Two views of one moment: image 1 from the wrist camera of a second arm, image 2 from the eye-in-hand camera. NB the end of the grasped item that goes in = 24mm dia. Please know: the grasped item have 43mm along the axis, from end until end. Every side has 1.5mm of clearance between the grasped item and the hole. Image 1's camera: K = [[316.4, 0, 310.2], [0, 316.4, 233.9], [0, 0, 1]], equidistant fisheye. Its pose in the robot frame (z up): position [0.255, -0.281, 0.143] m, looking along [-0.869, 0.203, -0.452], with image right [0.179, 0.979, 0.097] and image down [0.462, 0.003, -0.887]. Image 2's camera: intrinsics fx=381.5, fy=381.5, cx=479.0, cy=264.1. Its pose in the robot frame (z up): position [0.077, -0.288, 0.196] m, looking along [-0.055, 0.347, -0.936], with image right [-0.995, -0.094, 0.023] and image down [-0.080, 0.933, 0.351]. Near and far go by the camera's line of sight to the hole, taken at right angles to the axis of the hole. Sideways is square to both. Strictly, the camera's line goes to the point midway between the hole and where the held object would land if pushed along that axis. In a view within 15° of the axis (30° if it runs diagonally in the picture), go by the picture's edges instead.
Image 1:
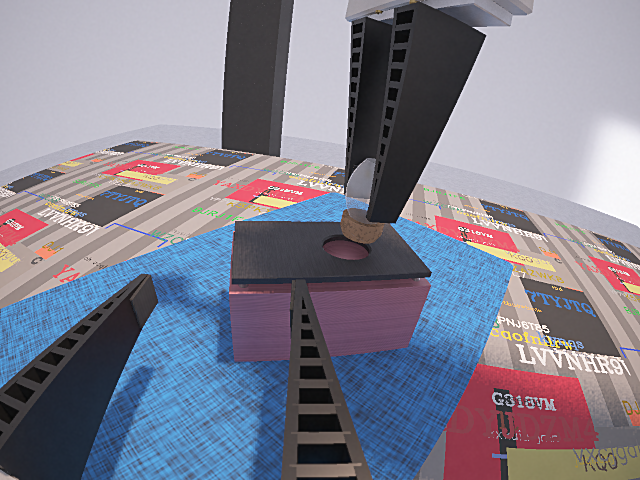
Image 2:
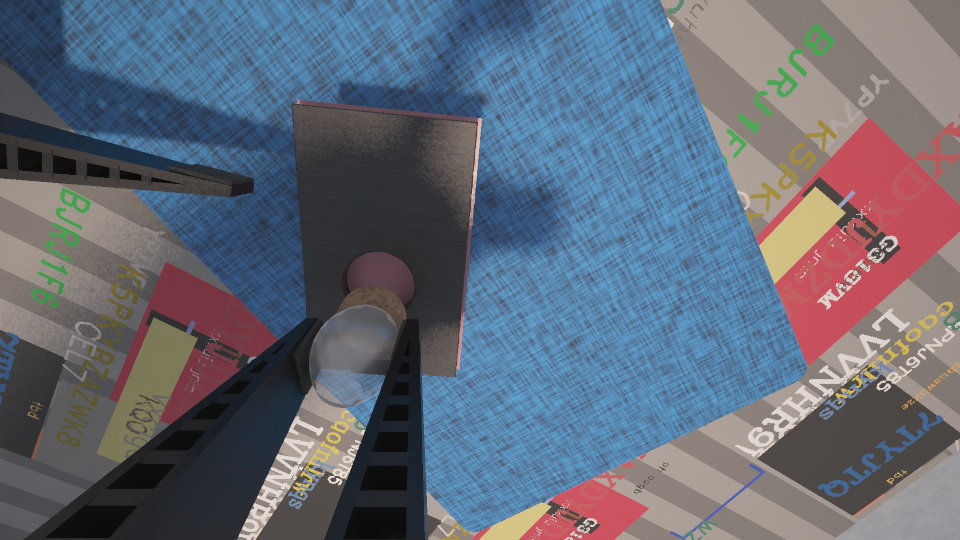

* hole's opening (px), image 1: [346, 246]
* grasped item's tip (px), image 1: [359, 234]
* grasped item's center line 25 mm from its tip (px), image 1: [370, 193]
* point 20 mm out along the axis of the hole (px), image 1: [352, 214]
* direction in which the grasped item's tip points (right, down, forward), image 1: [-0.18, 0.88, 0.44]
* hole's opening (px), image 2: [379, 285]
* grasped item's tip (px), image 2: [376, 308]
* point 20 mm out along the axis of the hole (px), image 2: [366, 309]
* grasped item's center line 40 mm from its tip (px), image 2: [343, 383]
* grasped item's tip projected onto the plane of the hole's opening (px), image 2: [380, 300]
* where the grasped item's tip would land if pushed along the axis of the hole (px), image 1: [357, 245]
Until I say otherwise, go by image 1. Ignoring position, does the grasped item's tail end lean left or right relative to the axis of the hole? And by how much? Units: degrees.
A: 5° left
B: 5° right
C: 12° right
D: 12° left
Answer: B
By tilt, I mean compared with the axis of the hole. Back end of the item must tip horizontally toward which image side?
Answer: Left
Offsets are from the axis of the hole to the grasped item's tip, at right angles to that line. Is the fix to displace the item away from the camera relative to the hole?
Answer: No
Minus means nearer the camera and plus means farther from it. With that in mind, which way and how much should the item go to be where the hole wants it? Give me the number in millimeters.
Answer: -3.0 mm
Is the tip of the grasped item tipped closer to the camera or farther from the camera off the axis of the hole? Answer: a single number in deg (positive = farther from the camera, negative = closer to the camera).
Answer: -1
